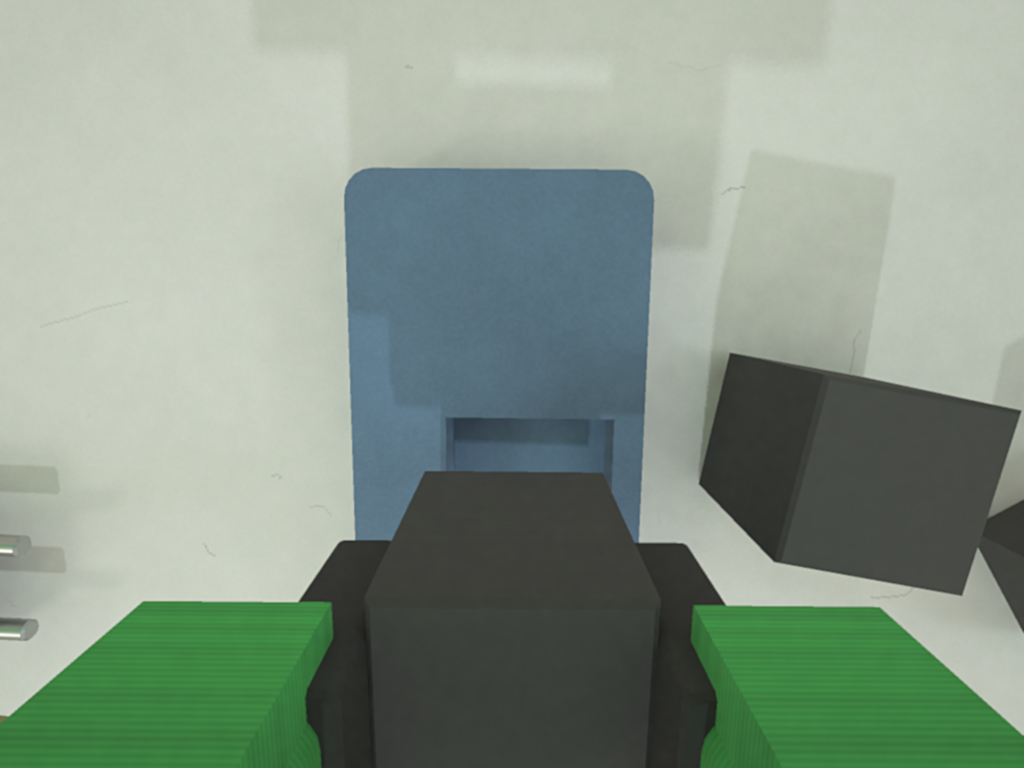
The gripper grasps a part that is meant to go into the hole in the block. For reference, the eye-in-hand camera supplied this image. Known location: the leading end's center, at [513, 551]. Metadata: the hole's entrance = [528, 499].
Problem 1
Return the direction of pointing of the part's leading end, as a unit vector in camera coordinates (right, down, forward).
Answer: [0.00, -0.18, 0.98]
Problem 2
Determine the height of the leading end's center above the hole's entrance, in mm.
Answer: 14.2
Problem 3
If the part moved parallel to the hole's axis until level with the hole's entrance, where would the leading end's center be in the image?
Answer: [514, 519]
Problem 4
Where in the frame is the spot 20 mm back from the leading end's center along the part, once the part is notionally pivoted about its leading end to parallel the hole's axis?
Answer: [509, 619]
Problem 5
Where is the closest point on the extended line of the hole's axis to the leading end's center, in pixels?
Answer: [529, 528]
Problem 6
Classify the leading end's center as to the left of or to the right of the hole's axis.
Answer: Left
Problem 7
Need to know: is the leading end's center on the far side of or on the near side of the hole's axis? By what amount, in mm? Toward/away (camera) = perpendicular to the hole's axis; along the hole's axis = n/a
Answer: 4.2 mm to the far side
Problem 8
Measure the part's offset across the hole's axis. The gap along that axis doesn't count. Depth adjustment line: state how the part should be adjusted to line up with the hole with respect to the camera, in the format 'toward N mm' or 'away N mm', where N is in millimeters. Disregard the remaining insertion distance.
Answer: toward 4.2 mm
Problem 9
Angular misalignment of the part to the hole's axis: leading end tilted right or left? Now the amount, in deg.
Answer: 1 degree left
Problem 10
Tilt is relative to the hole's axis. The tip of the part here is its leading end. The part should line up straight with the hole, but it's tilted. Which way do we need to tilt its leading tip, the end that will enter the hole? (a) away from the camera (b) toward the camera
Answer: a
